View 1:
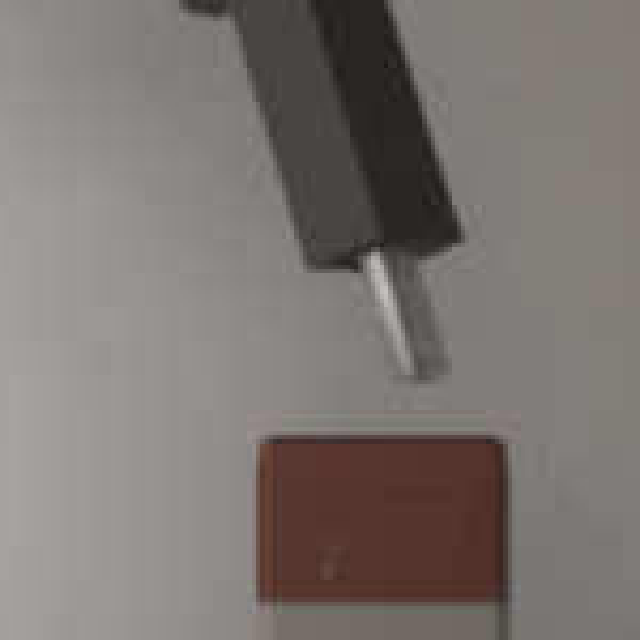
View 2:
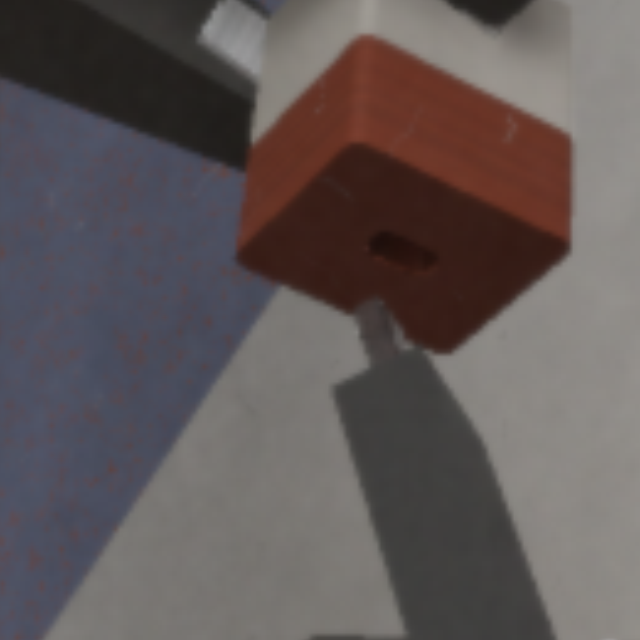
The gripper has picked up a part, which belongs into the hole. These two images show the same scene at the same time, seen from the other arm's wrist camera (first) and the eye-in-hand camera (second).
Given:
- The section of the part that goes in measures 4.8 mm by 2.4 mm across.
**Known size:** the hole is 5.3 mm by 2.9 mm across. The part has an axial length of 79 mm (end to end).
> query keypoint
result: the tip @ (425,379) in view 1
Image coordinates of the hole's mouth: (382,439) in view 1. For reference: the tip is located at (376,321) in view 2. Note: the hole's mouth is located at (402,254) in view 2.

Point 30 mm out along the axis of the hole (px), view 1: (382,20)
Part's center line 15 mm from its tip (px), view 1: (365,183)
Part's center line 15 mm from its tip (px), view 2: (428,473)
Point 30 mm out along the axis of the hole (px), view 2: (375,623)
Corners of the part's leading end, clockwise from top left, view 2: (348,308), (378,293), (404,334), (375,349)
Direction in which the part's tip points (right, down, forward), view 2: [-0.27, -0.59, 0.76]
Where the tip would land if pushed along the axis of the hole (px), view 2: (380,275)
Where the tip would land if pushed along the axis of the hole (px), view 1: (425,439)

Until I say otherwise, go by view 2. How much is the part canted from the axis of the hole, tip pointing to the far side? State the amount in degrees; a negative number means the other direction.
10

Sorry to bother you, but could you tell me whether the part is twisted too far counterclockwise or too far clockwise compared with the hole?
Clockwise

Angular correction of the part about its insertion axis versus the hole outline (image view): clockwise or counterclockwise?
counterclockwise

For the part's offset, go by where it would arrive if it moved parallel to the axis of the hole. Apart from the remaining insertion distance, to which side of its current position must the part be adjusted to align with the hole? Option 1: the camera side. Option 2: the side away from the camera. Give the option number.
1
